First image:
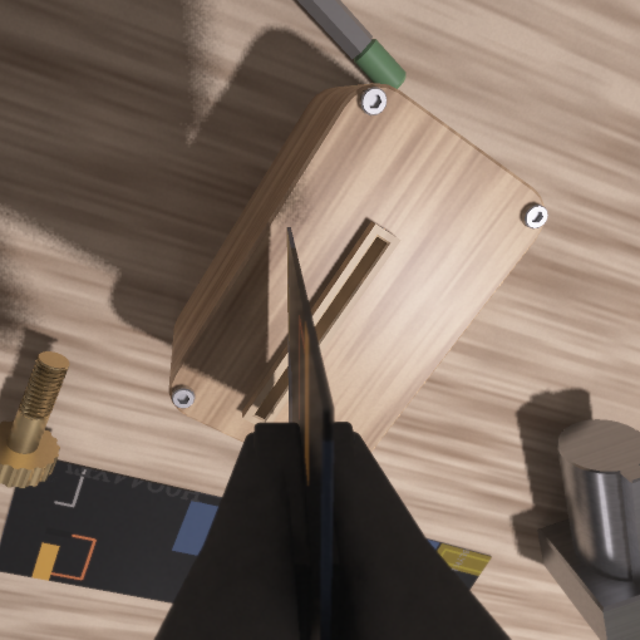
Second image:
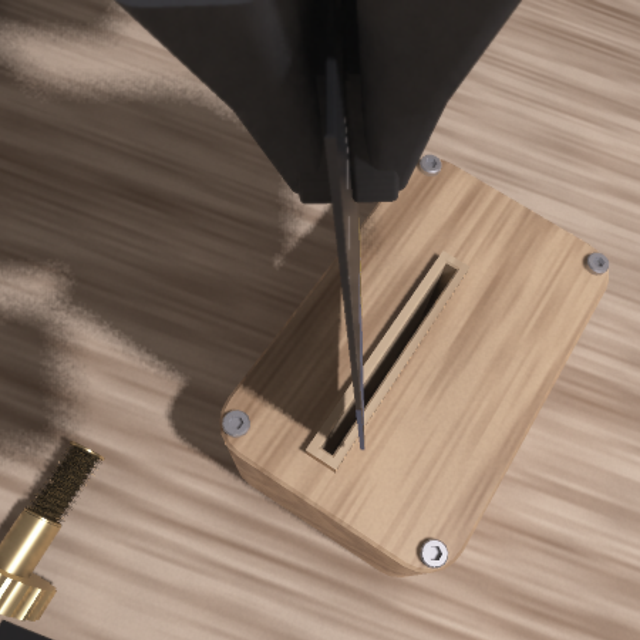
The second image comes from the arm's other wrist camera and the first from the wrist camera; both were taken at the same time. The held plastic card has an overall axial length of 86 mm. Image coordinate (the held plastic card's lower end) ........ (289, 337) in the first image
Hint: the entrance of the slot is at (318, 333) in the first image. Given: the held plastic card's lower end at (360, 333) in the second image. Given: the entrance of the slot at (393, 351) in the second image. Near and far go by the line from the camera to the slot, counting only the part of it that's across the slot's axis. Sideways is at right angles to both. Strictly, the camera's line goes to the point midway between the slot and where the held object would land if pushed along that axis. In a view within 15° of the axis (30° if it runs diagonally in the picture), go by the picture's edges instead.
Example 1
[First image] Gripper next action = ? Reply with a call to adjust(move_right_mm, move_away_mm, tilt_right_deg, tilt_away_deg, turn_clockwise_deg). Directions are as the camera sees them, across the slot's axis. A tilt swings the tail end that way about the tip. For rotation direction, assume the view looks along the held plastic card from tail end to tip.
adjust(6.9, 5.0, 5, 6, 33)
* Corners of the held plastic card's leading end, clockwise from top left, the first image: (286, 232), (290, 232), (292, 432), (288, 432)
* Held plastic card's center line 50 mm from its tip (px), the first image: (301, 454)
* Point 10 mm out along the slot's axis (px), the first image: (327, 350)
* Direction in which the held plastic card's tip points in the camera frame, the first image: [0.03, -0.28, 0.96]
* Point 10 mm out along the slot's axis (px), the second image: (400, 334)
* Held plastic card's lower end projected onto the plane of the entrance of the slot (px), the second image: (357, 343)
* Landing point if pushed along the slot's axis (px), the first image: (286, 328)
